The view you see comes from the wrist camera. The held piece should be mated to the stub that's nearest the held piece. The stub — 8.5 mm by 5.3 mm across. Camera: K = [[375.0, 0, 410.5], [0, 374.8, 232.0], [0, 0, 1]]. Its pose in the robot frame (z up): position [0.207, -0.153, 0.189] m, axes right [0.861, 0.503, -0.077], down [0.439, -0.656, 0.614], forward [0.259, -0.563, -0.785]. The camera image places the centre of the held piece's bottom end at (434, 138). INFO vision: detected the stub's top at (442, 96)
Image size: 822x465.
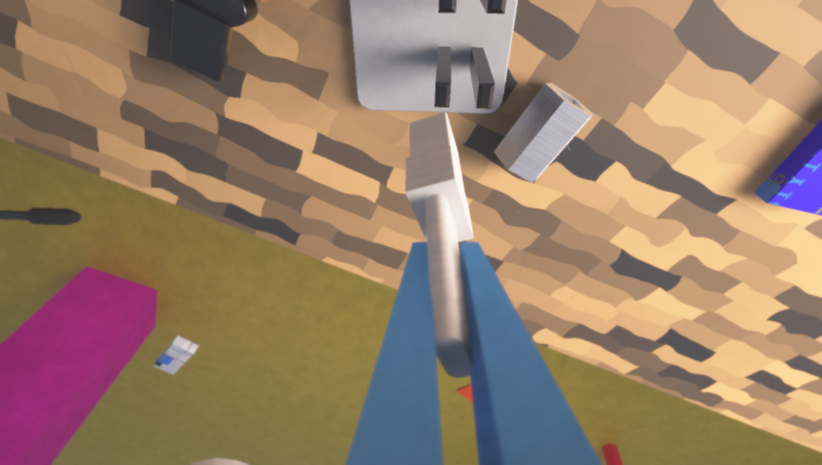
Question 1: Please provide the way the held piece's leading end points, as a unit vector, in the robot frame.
[-0.11, 0.04, -0.99]
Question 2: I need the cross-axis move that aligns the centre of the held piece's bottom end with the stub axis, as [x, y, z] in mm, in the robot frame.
[0.4, 3.1, 0.0]
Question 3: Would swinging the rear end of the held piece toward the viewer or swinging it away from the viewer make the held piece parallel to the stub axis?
Toward
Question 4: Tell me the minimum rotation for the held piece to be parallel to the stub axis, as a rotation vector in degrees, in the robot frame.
[-2, -6, 0]
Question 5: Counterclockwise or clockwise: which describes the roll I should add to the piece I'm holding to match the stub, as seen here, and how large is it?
Clockwise, 18°.
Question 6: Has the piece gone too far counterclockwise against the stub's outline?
Yes
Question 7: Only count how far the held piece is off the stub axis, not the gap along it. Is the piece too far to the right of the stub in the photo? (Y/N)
N
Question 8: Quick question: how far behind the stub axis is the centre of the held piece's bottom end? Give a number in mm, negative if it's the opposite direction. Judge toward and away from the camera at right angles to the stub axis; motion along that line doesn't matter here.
2.4
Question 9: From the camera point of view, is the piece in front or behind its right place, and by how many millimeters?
Behind, 2.4 mm
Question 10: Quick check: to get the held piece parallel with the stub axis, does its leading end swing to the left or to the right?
Right
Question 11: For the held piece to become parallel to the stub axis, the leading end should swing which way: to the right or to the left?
Right
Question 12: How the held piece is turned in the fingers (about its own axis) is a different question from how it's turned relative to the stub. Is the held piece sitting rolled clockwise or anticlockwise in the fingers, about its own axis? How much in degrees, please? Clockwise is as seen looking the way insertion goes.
Anticlockwise, 18 deg
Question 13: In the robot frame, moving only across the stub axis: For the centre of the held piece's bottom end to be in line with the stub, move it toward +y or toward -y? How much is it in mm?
+y, 3.1 mm
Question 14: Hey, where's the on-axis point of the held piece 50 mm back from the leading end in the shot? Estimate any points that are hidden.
(446, 274)
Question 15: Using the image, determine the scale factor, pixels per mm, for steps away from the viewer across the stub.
3.0
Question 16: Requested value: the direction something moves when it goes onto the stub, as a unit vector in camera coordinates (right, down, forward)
[0.08, -0.61, 0.79]
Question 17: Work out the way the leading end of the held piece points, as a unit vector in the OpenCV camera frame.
[0.00, -0.69, 0.73]
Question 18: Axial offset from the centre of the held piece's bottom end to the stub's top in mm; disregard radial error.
28.8 mm
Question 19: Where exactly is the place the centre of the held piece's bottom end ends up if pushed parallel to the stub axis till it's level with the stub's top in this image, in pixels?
(436, 103)
